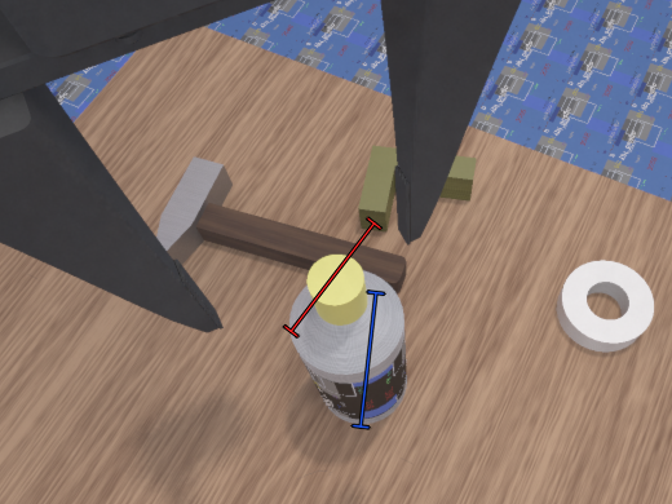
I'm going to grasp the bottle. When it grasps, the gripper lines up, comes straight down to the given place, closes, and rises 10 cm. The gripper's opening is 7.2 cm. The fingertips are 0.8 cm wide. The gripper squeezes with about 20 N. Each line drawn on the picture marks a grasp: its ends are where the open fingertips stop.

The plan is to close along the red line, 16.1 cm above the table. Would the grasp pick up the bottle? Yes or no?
Yes
